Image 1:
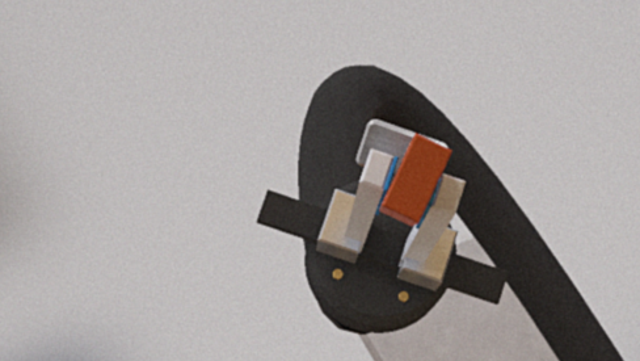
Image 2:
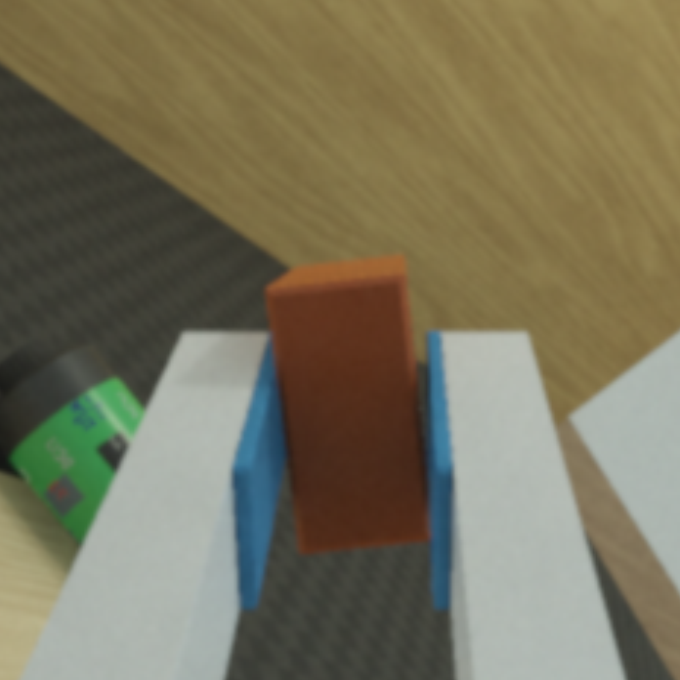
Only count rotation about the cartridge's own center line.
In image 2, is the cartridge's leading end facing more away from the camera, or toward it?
away
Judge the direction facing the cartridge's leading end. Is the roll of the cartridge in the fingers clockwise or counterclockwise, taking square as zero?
clockwise
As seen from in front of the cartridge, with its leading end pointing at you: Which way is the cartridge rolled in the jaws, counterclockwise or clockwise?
clockwise
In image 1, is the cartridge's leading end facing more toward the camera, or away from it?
toward
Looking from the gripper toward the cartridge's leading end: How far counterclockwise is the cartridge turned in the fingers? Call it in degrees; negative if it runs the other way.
+6
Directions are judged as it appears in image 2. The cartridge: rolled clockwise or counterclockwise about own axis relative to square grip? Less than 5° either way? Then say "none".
counterclockwise
